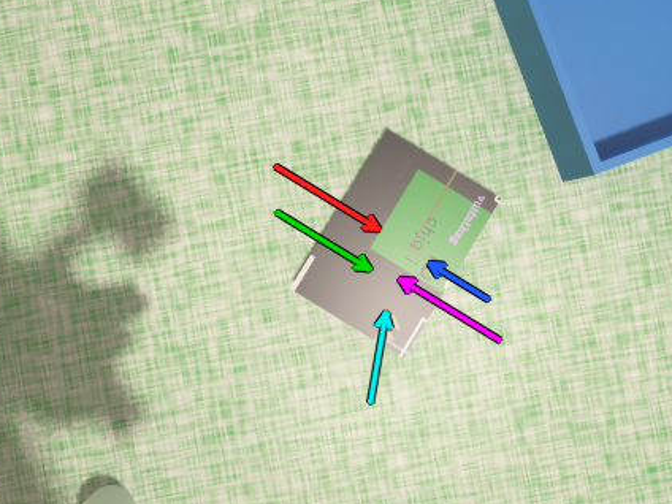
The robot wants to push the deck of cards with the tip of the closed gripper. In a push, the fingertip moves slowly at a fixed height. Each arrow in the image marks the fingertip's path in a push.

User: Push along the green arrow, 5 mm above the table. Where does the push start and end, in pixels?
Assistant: From (277, 212) to (369, 268)

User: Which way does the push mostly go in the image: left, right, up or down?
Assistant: right

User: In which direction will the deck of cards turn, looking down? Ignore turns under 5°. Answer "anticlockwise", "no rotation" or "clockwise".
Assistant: anticlockwise
